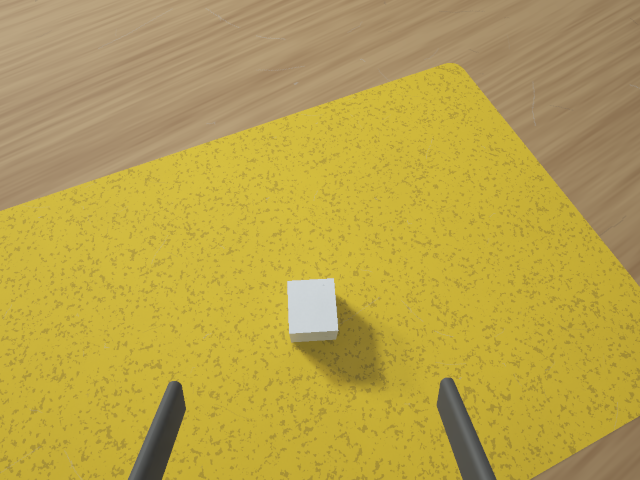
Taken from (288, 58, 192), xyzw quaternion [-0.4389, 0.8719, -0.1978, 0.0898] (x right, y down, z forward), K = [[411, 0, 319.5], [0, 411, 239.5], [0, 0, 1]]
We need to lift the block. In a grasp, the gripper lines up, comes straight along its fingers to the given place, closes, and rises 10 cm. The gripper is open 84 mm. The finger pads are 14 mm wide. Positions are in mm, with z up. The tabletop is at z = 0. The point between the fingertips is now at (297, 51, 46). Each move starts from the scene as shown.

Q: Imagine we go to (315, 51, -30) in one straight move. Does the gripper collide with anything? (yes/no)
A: yes

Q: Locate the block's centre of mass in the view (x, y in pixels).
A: (312, 310)

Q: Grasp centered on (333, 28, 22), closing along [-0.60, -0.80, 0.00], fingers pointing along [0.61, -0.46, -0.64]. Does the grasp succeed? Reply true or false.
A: false

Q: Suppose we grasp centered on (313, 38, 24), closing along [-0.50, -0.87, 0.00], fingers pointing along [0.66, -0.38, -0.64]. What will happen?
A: The fingers miss it, and close on air.

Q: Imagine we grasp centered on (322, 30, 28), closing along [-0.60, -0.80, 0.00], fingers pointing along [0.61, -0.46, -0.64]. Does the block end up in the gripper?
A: No.

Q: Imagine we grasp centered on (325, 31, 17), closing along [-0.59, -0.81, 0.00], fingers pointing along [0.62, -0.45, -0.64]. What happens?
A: It's held firmly, and lifts cleanly.

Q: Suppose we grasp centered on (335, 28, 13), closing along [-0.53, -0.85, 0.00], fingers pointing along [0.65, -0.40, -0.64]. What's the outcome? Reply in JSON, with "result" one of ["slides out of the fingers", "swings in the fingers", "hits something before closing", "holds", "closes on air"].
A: {"result": "holds"}

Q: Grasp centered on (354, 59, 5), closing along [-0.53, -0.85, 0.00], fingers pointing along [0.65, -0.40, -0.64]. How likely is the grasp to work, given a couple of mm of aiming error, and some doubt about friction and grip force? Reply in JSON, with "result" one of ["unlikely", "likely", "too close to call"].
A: {"result": "unlikely"}
